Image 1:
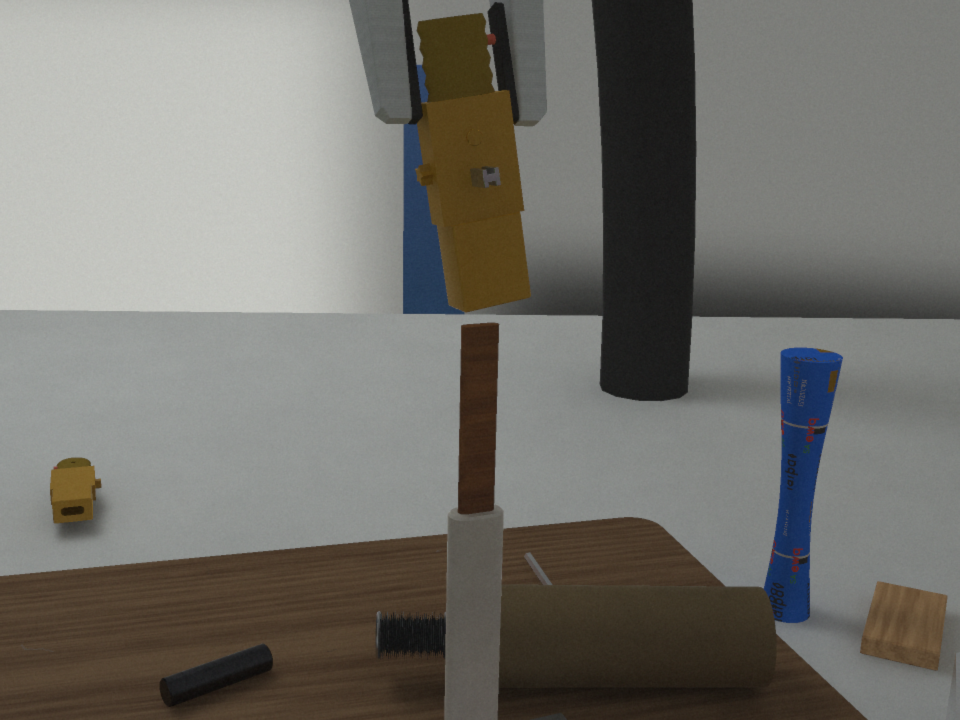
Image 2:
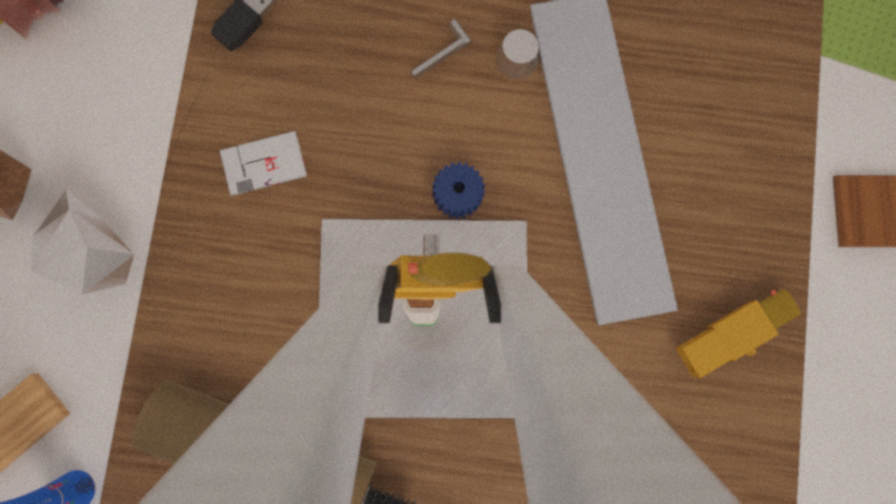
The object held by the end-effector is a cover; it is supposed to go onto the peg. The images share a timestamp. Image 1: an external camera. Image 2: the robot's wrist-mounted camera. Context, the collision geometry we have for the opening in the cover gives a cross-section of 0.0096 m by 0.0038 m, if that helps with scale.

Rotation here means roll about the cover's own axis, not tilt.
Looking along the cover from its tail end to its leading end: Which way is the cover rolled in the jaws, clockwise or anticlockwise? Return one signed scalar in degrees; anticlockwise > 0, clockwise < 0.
-0.1
